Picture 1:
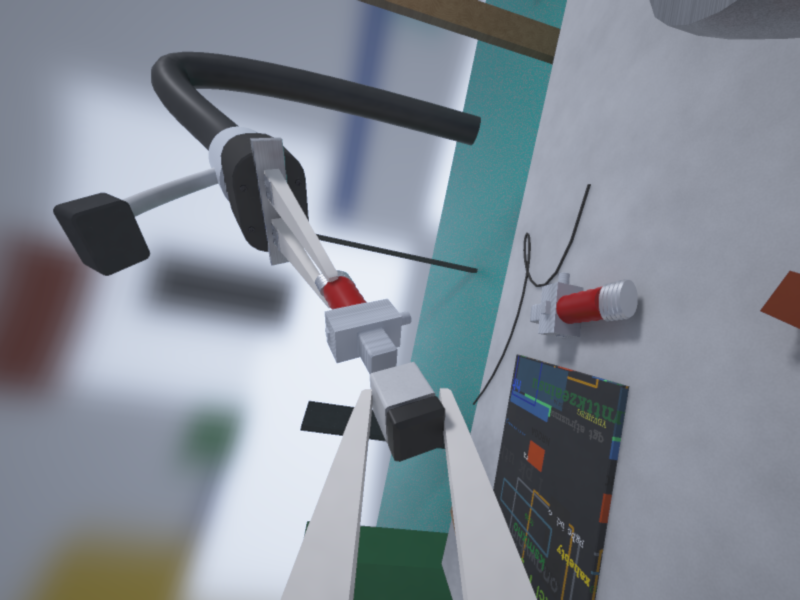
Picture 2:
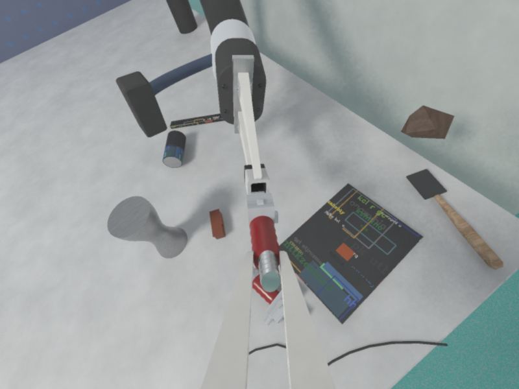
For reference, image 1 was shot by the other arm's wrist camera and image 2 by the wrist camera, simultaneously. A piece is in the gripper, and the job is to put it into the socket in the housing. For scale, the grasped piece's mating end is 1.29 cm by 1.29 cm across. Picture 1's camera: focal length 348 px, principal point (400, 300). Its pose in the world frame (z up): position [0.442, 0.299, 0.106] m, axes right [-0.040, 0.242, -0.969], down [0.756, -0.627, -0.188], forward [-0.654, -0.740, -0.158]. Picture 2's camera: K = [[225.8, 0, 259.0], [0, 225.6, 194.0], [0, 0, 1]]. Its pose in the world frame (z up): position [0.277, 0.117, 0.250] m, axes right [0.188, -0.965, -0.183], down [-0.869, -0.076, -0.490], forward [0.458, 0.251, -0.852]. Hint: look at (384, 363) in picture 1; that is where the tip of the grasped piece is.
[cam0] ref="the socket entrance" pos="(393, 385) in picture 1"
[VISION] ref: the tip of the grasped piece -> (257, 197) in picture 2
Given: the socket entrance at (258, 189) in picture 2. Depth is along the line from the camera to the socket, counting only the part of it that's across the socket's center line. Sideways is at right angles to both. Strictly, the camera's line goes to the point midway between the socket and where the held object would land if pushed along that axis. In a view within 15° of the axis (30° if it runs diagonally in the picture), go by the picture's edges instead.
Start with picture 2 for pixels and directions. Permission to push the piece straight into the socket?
Not yet. Tilt the piece's rear end 3 degrees right and 5 degrees farther from the camera, pivoting on its tip. Twist it 3 degrees clockwise, as seen from its rear end. Move the piece 2.8 mm right. Then guide it straight in.
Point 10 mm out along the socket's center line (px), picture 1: (385, 370)
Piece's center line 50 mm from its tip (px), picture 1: (348, 304)
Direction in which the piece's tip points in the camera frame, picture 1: [0.43, 0.50, -0.75]
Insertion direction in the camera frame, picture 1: [0.36, 0.46, -0.81]
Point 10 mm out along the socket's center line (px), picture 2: (260, 196)
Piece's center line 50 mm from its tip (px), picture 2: (264, 240)
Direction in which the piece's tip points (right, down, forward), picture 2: [-0.10, -0.58, 0.81]
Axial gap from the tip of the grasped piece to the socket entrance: 11.5 mm
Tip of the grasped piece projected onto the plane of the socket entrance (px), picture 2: (255, 189)
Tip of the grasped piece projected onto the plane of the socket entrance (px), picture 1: (393, 380)
